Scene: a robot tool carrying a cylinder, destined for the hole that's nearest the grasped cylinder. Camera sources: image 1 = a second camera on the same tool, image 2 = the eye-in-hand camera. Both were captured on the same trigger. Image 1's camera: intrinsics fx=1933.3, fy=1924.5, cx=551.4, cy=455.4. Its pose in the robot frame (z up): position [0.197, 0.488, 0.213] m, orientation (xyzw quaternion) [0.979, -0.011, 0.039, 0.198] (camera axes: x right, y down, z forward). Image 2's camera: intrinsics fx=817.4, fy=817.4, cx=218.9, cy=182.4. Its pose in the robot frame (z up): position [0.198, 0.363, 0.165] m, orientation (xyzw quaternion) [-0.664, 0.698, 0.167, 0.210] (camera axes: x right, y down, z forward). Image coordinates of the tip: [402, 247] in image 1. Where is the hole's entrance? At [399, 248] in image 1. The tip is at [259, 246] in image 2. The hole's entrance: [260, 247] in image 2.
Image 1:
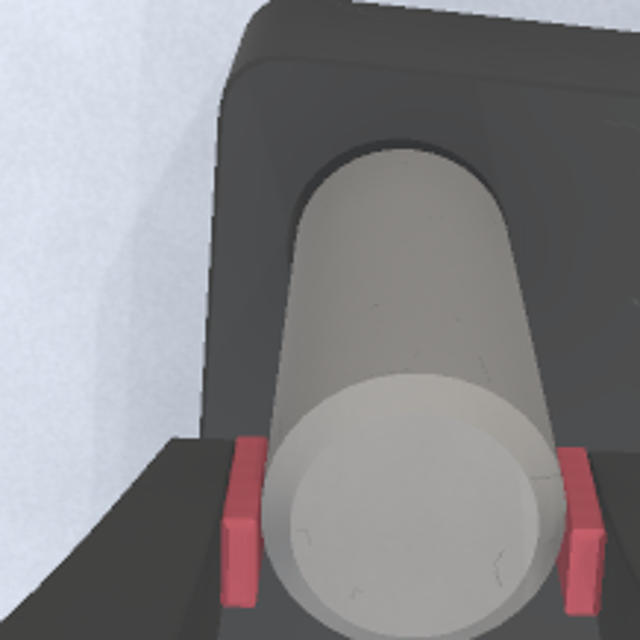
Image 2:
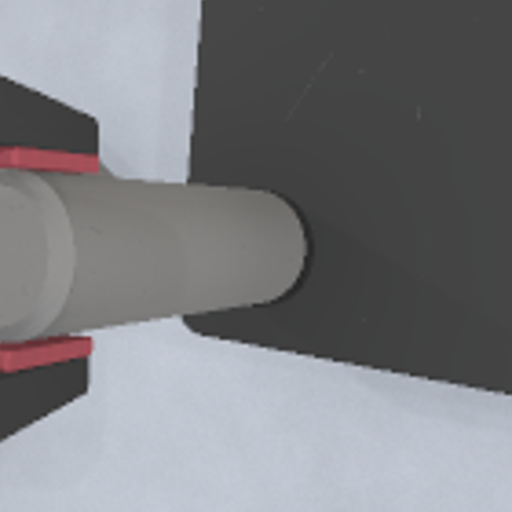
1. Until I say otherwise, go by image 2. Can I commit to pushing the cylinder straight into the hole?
Yes. It's lined up and straight, so push it straight in.
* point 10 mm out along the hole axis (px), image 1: [400, 280]
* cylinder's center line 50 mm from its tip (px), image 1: [411, 446]
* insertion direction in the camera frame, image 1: [-0.08, -0.39, 0.92]
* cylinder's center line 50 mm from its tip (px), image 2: [77, 252]
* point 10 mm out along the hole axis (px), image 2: [232, 249]
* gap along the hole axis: 0 mm
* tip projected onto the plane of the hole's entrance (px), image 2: [259, 246]
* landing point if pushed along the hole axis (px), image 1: [402, 247]
